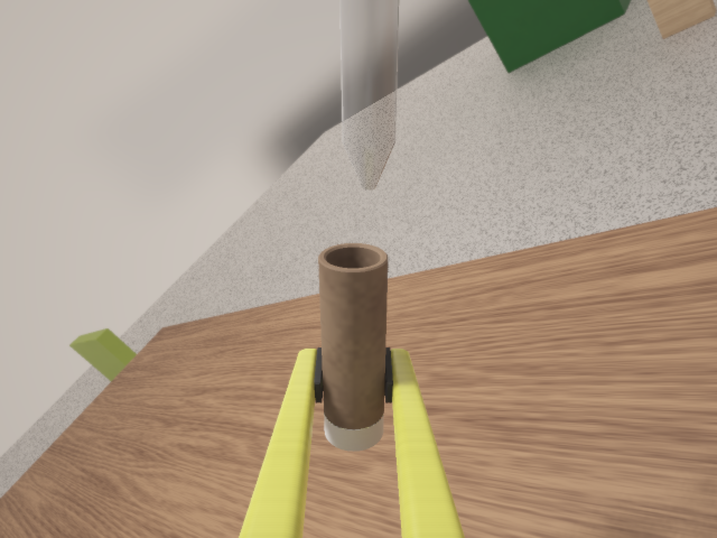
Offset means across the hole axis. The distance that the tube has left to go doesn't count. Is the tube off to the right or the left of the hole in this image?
The right

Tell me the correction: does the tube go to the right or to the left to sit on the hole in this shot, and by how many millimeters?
To the left, 3.8 millimeters

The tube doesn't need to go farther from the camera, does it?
Yes, it does.
